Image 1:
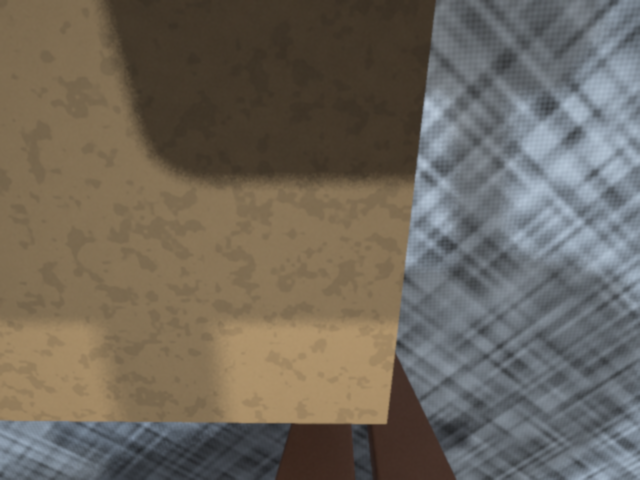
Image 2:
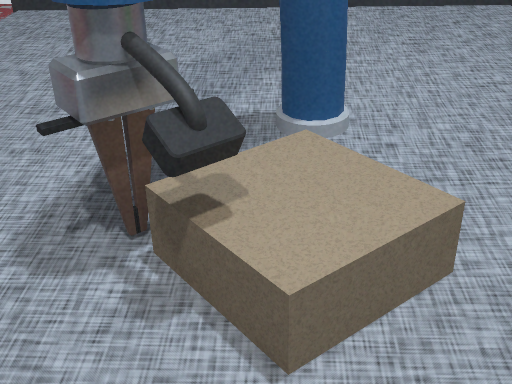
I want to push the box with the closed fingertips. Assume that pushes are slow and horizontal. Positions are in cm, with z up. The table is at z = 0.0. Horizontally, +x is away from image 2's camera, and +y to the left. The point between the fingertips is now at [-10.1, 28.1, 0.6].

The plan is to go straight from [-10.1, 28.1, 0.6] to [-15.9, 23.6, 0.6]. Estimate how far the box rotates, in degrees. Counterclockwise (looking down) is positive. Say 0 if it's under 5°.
15
